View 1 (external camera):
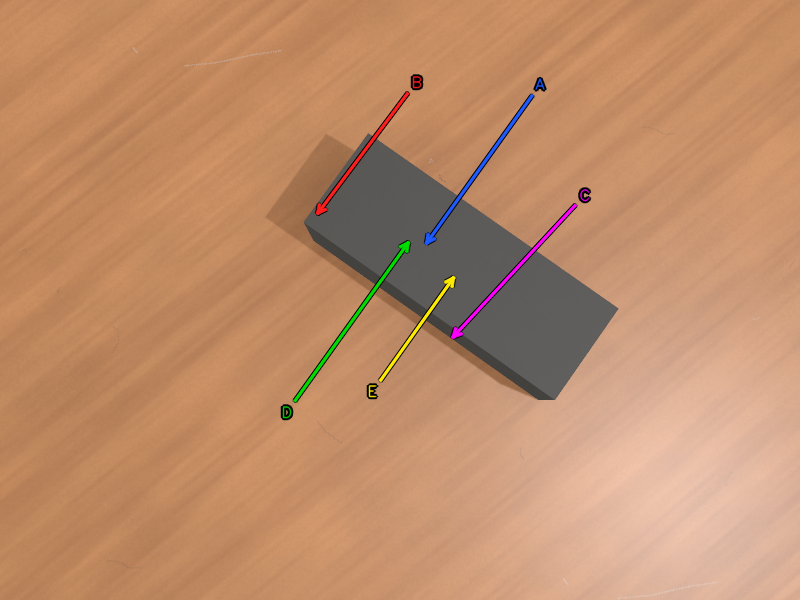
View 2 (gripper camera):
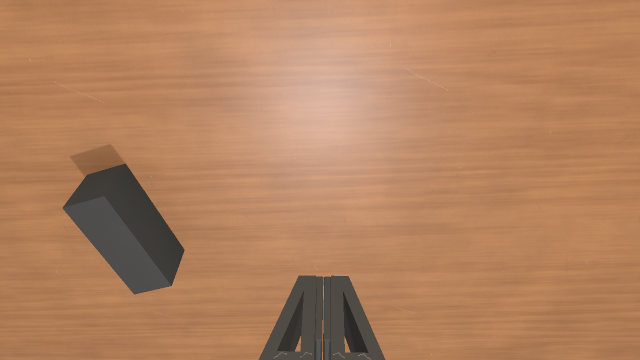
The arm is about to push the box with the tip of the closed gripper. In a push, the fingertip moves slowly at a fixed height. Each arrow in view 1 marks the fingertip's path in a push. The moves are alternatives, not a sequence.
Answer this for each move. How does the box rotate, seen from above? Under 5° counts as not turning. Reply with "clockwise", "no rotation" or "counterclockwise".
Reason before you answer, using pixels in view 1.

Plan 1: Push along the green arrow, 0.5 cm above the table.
Center of mass: (457, 272)
Path: (295, 400) to (408, 242)
Looking along the push, its line passes 1.9 cm left of the center of mass.
Pushing on the left turns it clockwise.
Answer: clockwise

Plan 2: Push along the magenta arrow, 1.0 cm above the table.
Center of mass: (457, 272)
Path: (575, 205) to (453, 336)
Looking along the push, its line passes 1.3 cm left of the center of mass.
Pushing on the left turns it clockwise.
Answer: clockwise
